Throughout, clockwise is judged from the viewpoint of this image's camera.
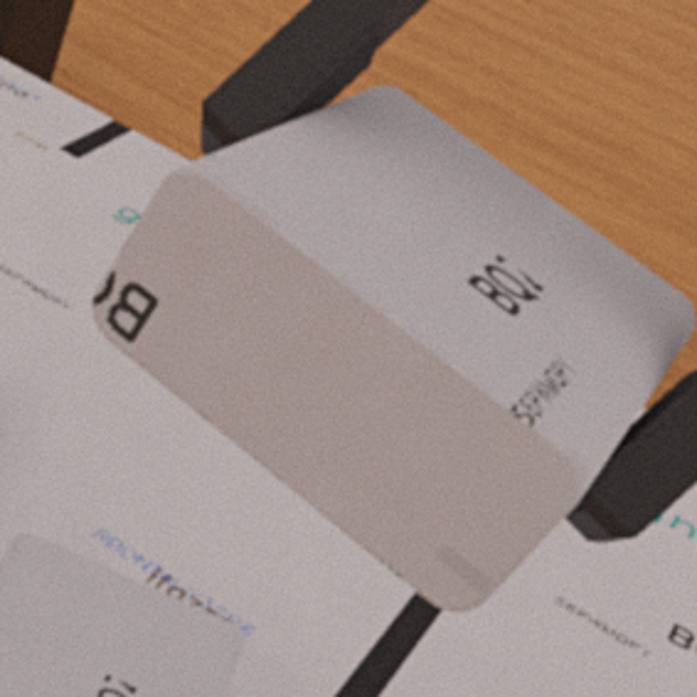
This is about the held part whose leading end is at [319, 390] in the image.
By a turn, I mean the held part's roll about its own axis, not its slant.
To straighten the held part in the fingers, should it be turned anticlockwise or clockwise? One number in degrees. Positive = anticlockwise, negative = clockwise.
-8
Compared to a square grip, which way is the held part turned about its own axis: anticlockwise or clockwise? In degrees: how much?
8° anticlockwise
